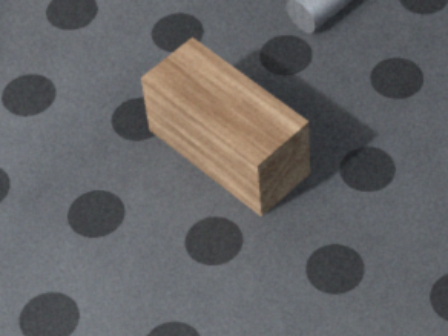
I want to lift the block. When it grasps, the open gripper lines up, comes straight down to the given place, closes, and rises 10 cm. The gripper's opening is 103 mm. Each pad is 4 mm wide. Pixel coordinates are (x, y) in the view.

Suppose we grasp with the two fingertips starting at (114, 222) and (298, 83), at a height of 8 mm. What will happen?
It's held firmly, and lifts cleanly.
